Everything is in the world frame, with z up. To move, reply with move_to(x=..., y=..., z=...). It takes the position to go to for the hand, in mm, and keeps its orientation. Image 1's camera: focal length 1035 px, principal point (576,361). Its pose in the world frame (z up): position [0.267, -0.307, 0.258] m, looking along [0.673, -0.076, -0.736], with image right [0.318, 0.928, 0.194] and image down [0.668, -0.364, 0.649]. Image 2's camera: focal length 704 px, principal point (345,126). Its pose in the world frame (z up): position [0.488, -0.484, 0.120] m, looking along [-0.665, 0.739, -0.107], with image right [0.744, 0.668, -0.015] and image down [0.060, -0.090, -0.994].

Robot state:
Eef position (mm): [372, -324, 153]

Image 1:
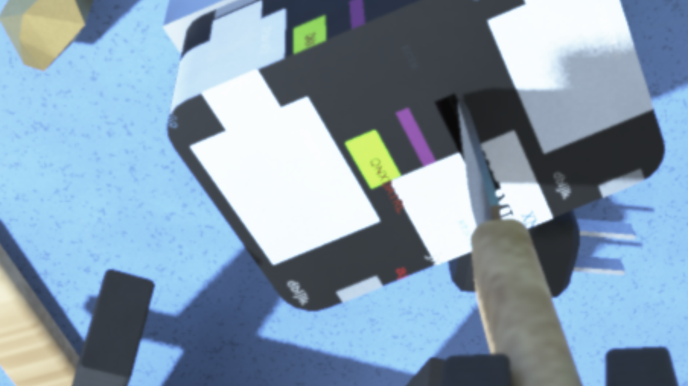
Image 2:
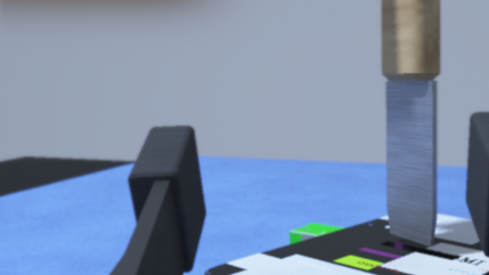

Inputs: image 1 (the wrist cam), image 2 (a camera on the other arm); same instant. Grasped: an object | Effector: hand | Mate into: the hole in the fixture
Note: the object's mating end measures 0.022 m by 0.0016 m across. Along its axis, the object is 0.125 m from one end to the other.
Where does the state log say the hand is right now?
[372, -324, 153]
